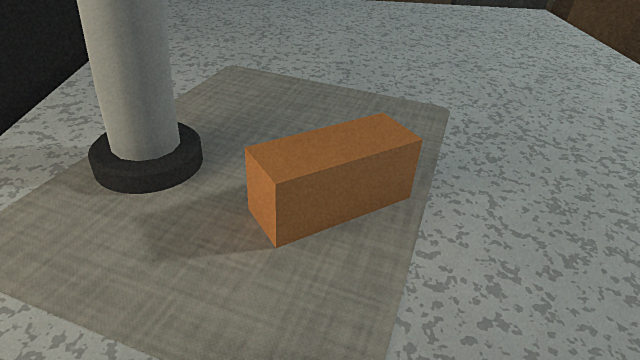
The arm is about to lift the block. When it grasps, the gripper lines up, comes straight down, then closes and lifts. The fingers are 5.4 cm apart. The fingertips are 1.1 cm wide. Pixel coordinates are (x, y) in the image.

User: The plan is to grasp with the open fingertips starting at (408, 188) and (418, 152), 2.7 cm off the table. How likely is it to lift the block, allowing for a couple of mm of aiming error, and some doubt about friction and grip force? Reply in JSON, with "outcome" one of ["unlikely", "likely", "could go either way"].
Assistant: {"outcome": "unlikely"}
